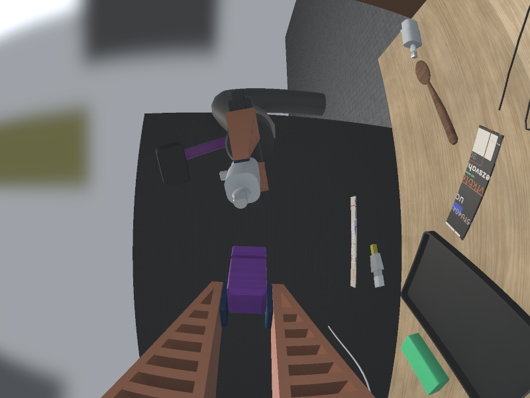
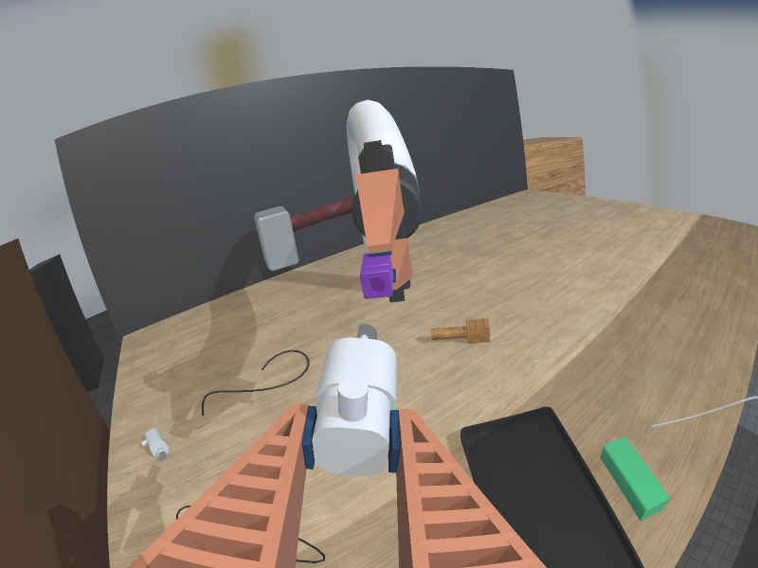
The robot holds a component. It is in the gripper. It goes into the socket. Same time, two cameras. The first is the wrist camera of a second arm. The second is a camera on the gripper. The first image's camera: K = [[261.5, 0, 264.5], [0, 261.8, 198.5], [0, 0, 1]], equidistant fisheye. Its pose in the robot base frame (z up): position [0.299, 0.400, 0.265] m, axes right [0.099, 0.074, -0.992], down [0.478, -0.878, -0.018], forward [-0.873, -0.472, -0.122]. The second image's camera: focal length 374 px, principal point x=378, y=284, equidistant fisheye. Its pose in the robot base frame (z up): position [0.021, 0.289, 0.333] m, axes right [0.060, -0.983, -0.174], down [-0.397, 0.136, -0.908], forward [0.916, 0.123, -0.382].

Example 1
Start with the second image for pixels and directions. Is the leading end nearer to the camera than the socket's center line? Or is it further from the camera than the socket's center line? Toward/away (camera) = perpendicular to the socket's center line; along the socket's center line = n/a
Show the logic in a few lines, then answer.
The second image: leading end at x=365, y=333, socket at x=376, y=285
The first image: leading end at x=240, y=202, socket at x=249, y=258
Let g be the gap along the axis, d the offset away from the second image's camera, and s the offset to the right in the second image
s ≈ -2.4 mm
In the second image it looks 19.5 mm out along the axis: 0.48 g + 0.88 d + 0.01 s = 19.5
In the first image it looks 36.0 mm out along the axis: 0.66 g + 0.22 d - 0.72 s = 36.0
Solving: g = 54.4 mm, d = -7.5 mm
Final answer: nearer
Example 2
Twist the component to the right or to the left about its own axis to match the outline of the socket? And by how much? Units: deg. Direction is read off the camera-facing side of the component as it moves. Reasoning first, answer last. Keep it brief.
Across its leading end, its midline runs from x=356, y=332 to x=374, y=333
Matched to the socket, that would run from x=356, y=334 to x=374, y=332
So it's rolled about 12° to the right
Final answer: left, 12°
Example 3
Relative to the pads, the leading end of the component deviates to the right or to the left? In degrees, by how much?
right, 3°
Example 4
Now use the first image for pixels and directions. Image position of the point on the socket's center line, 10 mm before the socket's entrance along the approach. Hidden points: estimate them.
x=249, y=245
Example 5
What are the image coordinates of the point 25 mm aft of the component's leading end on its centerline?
x=242, y=186
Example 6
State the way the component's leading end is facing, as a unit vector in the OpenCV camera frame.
[0.01, 0.47, -0.88]
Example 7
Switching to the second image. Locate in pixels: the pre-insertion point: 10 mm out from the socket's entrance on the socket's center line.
x=375, y=294
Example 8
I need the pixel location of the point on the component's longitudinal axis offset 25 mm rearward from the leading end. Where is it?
x=360, y=375
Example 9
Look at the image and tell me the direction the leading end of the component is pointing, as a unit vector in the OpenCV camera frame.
[0.04, -0.47, 0.88]
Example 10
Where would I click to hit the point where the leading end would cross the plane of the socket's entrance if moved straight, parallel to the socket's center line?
x=373, y=272
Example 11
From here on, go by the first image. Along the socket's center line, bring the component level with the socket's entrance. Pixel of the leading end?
x=233, y=257
